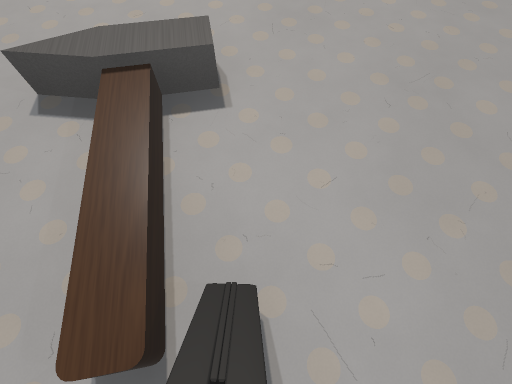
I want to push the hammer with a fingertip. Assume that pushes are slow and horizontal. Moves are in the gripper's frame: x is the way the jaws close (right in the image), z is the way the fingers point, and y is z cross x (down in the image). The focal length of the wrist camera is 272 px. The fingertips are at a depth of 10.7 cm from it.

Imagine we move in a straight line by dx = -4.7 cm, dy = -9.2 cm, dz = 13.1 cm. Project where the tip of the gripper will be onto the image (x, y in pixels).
[180, 46]

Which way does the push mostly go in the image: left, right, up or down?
up

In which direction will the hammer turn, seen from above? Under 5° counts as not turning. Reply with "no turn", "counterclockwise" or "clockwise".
counterclockwise
